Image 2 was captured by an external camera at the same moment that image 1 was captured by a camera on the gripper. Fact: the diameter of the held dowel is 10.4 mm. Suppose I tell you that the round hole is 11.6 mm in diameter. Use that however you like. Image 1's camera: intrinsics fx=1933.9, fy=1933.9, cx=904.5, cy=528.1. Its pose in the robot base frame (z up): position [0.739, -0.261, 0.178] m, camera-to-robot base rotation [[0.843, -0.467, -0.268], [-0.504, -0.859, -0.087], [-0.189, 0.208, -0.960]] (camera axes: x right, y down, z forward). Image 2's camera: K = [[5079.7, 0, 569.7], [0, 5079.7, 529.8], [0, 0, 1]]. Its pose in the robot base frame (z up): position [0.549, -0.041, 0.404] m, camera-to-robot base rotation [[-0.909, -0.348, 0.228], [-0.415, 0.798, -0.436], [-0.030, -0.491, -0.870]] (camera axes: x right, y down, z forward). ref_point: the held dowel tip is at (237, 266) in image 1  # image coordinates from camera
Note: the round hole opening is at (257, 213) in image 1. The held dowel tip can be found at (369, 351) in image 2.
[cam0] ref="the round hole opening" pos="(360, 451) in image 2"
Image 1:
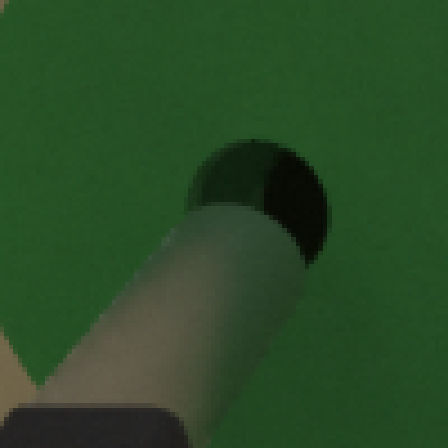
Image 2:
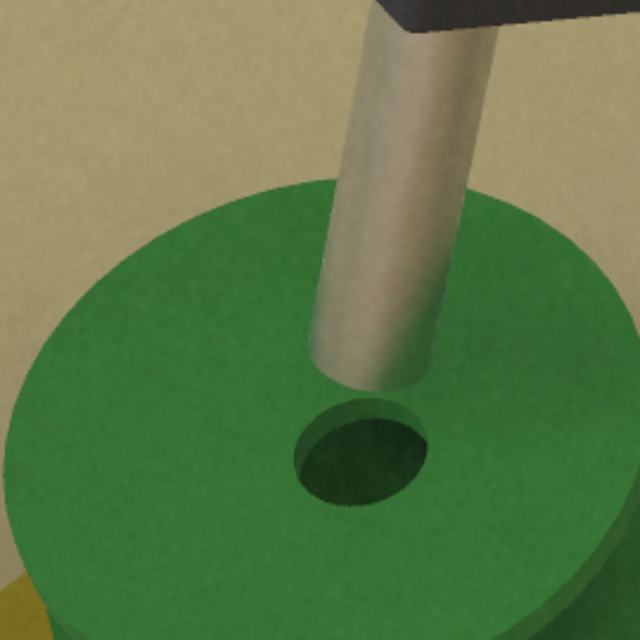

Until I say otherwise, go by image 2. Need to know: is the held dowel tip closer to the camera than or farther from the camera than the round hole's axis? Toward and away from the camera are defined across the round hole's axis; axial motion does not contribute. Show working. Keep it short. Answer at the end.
Image 2: tip at (369, 351), round hole at (360, 451)
Image 1: tip at (237, 266), round hole at (257, 213)
Let g be the gap along the axis, d the offset away from image 2's camera, and s the offset to the right in image 2
s ≈ 3.1 mm
In image 2 it looks 7.8 mm out along the axis: 0.63 g + 0.77 d = 7.8
In image 1 it looks 2.0 mm out along the axis: 0.33 g - 0.86 d + 0.39 s = 2.0
Solving: g = 9.2 mm, d = 2.6 mm
Answer: Farther
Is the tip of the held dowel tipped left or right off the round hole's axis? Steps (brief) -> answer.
Tip at (369, 351)
30 mm back along its center line: (425, 64)
If it were straight, that would be at (301, 114)
The difference has a component of 133.7 px right
At about 12.61 px/mm, that's 133.7 / 12.61 = 10.6 mm
Its back end leans asin(10.6 / 30) = 21° that way, so its tip points left
Answer: Left
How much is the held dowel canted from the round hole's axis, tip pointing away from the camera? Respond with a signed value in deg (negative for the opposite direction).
-7
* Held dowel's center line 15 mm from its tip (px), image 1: (169, 358)
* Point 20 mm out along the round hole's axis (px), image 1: (159, 221)
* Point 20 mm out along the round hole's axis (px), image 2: (316, 303)
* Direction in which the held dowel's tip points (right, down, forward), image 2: [-0.17, 0.74, 0.65]
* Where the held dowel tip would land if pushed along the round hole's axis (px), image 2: (388, 419)
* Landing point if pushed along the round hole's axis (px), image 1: (278, 260)
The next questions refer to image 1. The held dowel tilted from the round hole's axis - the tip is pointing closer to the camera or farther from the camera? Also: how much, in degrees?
Closer, 3°
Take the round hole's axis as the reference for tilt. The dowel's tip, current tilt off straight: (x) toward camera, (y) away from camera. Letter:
x
